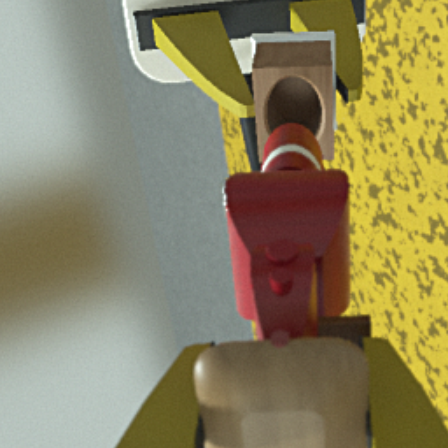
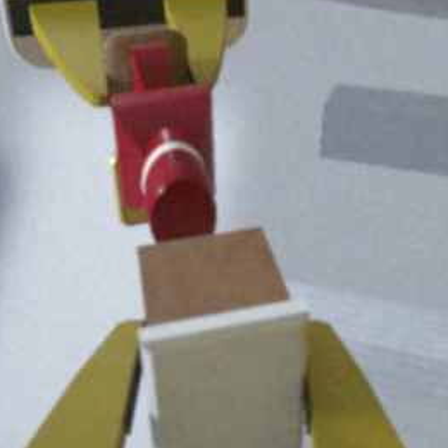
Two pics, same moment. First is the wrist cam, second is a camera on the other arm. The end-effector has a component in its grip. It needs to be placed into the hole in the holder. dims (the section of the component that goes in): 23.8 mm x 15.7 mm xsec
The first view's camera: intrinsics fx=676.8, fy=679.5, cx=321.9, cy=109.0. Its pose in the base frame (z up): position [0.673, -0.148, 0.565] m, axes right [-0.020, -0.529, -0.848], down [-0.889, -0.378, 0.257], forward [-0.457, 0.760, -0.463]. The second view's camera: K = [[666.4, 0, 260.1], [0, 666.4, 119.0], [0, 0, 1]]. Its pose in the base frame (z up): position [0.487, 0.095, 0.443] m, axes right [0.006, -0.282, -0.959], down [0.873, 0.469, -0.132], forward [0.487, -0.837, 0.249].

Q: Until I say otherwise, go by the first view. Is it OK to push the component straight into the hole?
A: Yes. It's lined up and straight, so slide it straight in.
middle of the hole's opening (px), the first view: (294, 115)
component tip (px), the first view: (293, 161)
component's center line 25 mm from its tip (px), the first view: (291, 218)
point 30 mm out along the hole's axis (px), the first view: (292, 170)
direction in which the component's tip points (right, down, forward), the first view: [-0.02, -0.46, 0.89]
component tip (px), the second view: (184, 220)
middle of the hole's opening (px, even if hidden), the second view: (203, 299)
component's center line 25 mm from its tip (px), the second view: (169, 162)
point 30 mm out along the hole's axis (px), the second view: (181, 208)
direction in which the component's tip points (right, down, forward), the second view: [0.25, 0.47, -0.85]
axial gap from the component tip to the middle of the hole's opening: 25 mm
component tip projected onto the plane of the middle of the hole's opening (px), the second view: (203, 299)
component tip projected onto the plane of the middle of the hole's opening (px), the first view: (294, 115)
